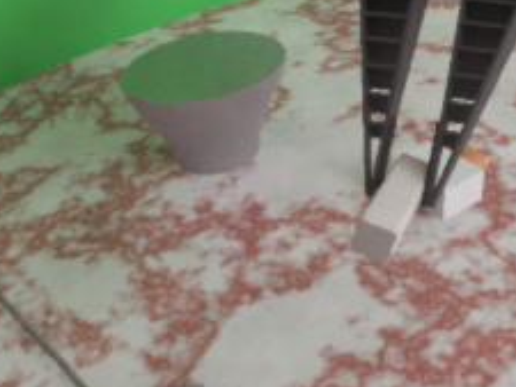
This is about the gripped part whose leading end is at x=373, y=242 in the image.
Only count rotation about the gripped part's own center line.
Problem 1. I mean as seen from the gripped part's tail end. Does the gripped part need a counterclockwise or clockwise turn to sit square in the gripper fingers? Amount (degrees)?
14° clockwise
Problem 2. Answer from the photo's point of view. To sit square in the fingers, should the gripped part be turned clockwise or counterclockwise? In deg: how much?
14° counterclockwise
